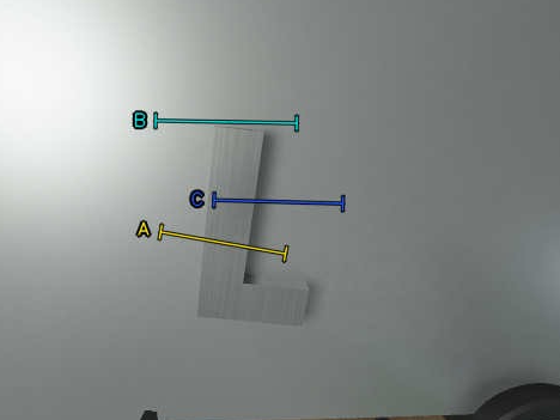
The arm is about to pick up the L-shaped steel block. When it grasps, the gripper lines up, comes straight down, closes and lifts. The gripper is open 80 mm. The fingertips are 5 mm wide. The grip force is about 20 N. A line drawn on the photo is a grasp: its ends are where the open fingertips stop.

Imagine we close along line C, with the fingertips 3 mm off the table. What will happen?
A finger hits the L-shaped steel block on the way in.
